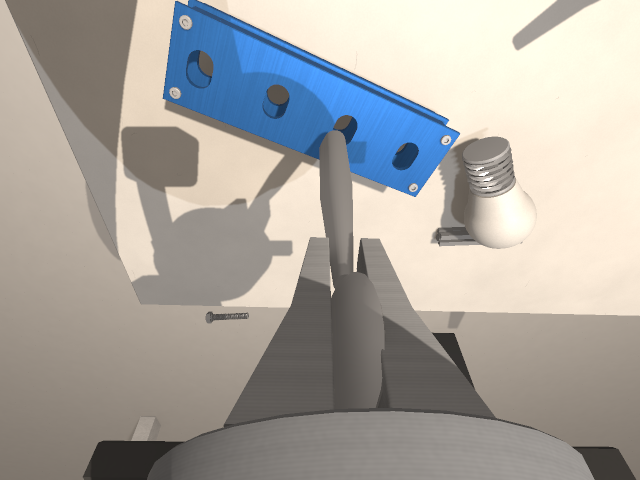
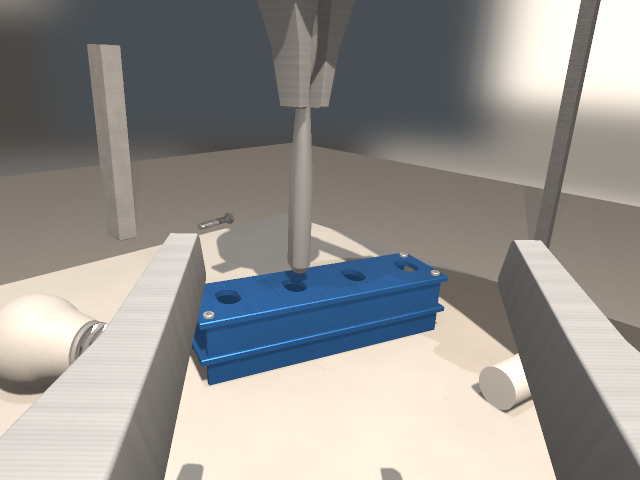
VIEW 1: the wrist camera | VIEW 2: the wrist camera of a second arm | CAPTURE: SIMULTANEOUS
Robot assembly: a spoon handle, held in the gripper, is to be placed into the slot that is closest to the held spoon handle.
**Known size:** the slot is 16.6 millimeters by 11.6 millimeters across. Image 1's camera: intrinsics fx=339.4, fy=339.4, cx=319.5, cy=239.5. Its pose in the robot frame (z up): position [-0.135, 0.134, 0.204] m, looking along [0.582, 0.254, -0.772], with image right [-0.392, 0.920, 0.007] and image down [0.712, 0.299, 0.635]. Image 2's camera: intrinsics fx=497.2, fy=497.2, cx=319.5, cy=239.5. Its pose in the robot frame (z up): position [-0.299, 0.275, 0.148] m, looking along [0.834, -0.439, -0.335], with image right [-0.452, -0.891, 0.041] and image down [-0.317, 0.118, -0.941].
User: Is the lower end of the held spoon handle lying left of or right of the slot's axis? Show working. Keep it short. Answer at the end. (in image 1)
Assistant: Leading end at x=331, y=141, slot at x=344, y=130
Gap along the axis ≈ 6.0 mm
Pushed straight in, it lands at x=331, y=136
Its miss has a component of 13.2 px left
Scale that way ≈ 1.95 px/mm
Offset = 13.2 / 1.95 = 6.8 mm
=> Left
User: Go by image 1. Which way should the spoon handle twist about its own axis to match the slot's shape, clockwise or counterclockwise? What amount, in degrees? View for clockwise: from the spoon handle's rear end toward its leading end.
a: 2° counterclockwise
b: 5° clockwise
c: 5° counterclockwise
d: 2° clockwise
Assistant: c
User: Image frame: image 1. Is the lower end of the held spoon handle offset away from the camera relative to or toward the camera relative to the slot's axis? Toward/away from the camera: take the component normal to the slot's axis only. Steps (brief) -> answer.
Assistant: Image 1: leading end at x=331, y=141, slot at x=344, y=130
Image 2: leading end at x=298, y=270, slot at x=294, y=285
Let g be the gap along the axis, d the offset away from image 1's camera, and s the offset to the right in image 1
s ≈ -6.7 mm
In image 1 it looks 3.9 mm out along the axis: 0.37 g + 0.93 d + 0.05 s = 3.9
In image 2 it looks 8.3 mm out along the axis: 0.91 g + 0.23 d - 0.35 s = 8.3
Solving: g = 6.0 mm, d = 2.2 mm
=> Away
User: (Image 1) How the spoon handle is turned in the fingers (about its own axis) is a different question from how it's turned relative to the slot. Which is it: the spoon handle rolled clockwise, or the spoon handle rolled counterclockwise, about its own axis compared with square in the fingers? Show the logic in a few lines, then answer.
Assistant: Across its leading end, its midline runs from x=326, y=138 to x=337, y=144
Square in the fingers, that would run from x=325, y=141 to x=338, y=141
So it's rolled about 26° clockwise
=> Clockwise
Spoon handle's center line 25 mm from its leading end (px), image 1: x=333, y=164
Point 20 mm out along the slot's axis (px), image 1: x=346, y=147
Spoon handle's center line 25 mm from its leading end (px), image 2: x=299, y=226
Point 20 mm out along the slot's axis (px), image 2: x=295, y=250
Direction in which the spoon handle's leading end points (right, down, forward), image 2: [-0.04, 0.94, 0.34]
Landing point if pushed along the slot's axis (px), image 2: x=298, y=280
